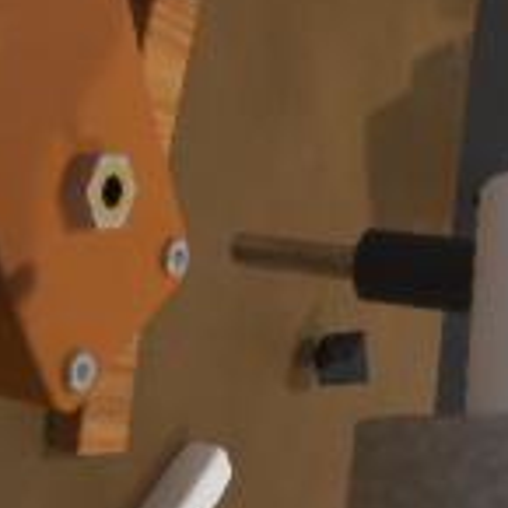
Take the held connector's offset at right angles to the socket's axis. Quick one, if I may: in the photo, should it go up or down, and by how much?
Up, 5 mm
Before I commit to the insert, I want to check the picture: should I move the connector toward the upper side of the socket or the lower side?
Move it toward the upper side in the picture.
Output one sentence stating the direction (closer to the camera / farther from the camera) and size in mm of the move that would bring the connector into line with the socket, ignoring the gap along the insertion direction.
Move it 1 mm farther from the camera.
